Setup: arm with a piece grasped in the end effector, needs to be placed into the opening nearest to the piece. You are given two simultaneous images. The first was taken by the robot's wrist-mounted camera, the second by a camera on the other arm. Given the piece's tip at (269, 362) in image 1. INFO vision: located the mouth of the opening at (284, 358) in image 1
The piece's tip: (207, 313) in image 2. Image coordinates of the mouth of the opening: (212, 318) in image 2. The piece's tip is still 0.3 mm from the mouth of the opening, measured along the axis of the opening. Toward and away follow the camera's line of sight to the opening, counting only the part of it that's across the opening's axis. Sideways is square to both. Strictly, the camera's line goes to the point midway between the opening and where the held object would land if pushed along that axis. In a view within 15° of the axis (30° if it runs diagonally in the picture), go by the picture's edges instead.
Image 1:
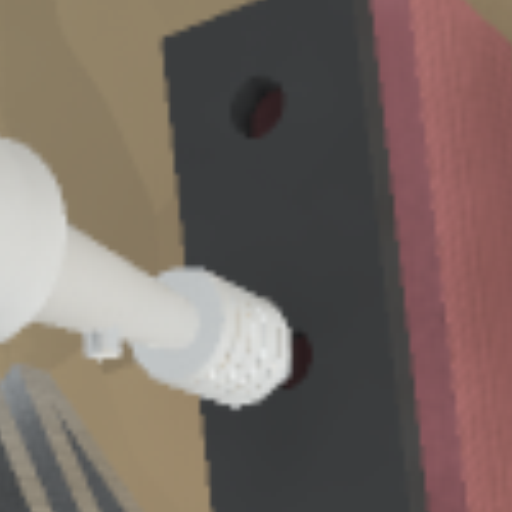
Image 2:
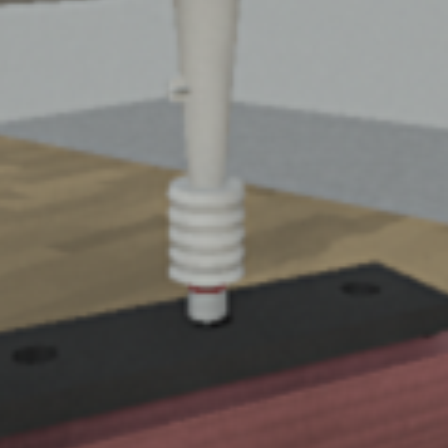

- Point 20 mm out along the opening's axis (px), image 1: (192, 324)
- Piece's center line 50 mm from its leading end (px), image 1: (23, 262)
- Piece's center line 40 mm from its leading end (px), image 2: (206, 69)
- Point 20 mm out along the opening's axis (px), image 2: (210, 199)
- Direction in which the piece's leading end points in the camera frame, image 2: [-0.02, 0.94, 0.35]
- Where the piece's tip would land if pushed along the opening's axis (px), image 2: (207, 315)
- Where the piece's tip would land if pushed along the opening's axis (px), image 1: (270, 362)
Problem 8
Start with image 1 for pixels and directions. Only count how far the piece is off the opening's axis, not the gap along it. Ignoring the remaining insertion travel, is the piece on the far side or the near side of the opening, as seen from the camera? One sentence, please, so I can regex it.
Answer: It is on the far side.
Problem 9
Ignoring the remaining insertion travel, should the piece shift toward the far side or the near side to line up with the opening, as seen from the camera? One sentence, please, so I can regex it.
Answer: It should shift toward the near side.
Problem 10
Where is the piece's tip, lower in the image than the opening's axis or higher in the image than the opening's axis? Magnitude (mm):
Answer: Lower, 1.0 mm
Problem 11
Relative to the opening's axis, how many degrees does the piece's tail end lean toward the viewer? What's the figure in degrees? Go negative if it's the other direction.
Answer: 3.2
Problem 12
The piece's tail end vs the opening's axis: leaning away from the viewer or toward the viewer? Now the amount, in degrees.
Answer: Toward, 3.2°
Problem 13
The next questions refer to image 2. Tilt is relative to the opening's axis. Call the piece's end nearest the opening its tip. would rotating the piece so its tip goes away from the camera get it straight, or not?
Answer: no
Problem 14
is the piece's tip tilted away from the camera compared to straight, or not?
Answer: yes
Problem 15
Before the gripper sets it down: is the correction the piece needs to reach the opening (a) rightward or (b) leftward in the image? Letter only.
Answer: a
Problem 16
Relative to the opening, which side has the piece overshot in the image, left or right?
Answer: Left
